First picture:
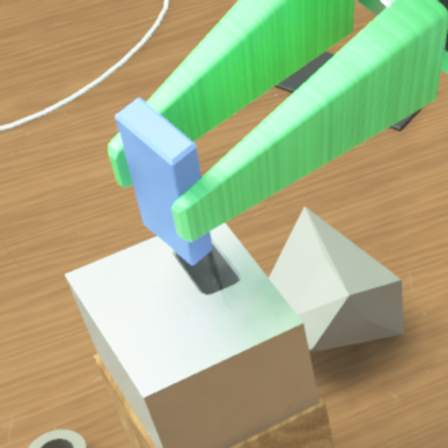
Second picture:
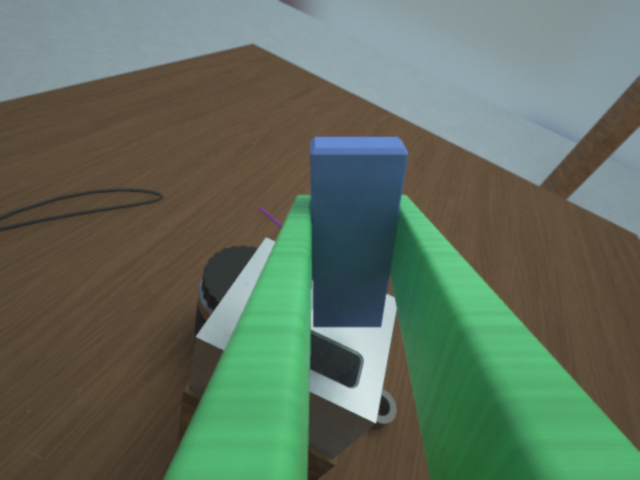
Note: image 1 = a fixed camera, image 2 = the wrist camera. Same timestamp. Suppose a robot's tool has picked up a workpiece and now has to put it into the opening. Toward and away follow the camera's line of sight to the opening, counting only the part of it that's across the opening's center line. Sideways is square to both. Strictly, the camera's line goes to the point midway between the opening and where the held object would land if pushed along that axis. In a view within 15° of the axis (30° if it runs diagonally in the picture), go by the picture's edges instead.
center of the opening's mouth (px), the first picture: (206, 264)
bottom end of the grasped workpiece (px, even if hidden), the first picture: (178, 237)
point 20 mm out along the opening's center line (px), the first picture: (192, 215)
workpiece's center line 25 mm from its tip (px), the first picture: (169, 192)
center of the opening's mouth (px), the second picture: (325, 355)
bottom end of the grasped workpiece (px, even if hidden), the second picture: (346, 318)
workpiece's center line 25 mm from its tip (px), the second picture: (350, 254)
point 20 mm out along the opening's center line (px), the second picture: (348, 322)
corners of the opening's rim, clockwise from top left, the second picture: (299, 325), (363, 356), (355, 388), (285, 355)
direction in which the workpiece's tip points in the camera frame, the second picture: [0.00, 0.81, 0.58]
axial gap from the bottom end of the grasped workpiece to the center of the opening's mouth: 14.1 mm
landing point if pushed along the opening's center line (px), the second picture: (331, 341)
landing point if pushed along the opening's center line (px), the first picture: (188, 271)

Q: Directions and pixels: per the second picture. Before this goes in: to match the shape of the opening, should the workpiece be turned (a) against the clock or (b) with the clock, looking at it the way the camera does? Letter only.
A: b

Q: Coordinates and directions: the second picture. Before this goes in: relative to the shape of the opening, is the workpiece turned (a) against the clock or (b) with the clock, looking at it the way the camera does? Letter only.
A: a

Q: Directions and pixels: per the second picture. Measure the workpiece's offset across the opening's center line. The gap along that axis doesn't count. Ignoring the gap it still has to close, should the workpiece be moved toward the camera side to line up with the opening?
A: Yes

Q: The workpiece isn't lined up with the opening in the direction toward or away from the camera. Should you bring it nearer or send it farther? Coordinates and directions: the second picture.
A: Nearer

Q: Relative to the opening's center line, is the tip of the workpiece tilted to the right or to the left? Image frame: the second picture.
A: right
